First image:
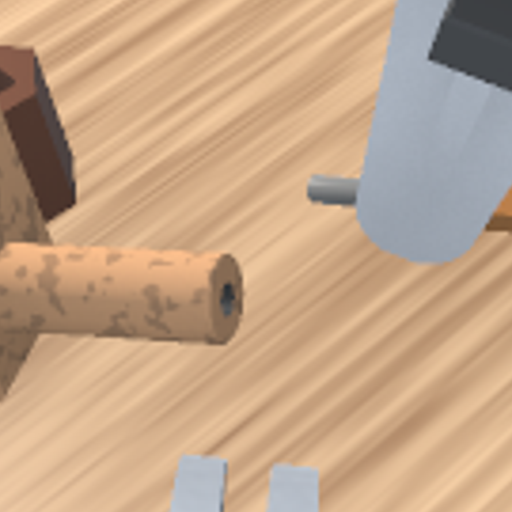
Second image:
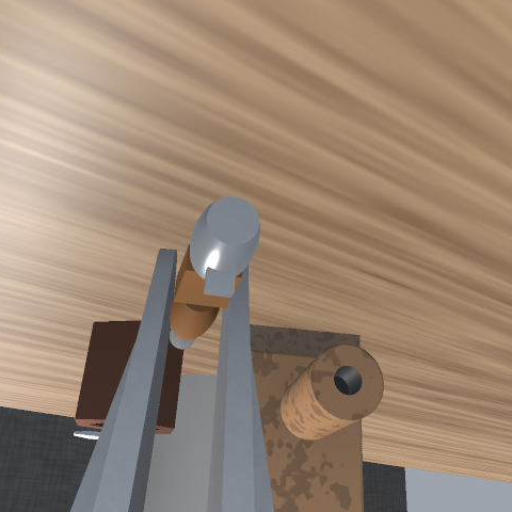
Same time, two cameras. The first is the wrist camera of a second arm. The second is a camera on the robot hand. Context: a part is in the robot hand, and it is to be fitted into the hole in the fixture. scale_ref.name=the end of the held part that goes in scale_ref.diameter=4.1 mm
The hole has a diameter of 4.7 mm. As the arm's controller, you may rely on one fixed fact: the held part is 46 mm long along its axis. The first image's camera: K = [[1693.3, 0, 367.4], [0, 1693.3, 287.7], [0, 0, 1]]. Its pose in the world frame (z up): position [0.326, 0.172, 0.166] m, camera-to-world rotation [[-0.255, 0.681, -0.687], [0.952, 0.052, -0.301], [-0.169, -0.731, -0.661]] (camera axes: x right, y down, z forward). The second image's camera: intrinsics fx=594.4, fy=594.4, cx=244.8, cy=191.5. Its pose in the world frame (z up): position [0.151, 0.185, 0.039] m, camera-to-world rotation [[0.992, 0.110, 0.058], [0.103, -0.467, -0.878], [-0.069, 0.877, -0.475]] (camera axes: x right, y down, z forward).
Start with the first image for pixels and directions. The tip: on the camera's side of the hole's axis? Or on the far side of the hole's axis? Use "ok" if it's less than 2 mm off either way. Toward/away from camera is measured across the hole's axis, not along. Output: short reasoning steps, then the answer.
The first image: tip at (312, 188), hole at (227, 299)
The second image: tip at (182, 336), hole at (348, 380)
Let g be the gap along the axis, d the offset away from the first image's camera, and s the offset downward in the first image
s ≈ -16.0 mm
In the first image it looks 11.4 mm out along the axis: 0.93 g + 0.38 d + 0.01 s = 11.4
In the second image it looks -20.2 mm across the axis (down is positive): -0.99 d - 0.16 s = -20.2
Solving: g = 3.0 mm, d = 23.0 mm
Answer: far side
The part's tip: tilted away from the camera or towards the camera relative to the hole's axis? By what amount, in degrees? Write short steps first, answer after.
If it were straight, the part would be seen about 70° from end-on
It's seen about 66° from end-on
Its tail end leans 70 - 66 = 4° towards the camera, so its tip points away from the camera
Answer: 4 degrees away
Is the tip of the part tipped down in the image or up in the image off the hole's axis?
up
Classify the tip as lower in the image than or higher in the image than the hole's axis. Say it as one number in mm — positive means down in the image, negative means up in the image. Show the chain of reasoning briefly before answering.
Tip at (312, 188), hole at (227, 299)
Gap along the axis ≈ 3.2 mm
Pushed straight in, it lands at (292, 187)
Its miss has a component of 114.2 px up in the image
Scale that way ≈ 7.15 px/mm
Offset = 114.2 / 7.15 = 16.0 mm
Answer: -16.0
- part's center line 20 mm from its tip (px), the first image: (441, 201)
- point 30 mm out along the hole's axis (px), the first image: (444, 312)
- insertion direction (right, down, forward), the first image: [-0.95, -0.05, 0.30]
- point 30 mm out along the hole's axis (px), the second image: (411, 332)
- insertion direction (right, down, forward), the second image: [-0.10, 0.47, 0.88]
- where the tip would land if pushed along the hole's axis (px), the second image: (181, 341)
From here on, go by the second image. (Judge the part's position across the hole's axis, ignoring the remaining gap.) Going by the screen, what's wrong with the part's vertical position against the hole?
It's high
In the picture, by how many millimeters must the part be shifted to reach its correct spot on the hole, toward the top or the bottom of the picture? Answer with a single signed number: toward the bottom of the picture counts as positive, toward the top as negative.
+5.7 mm
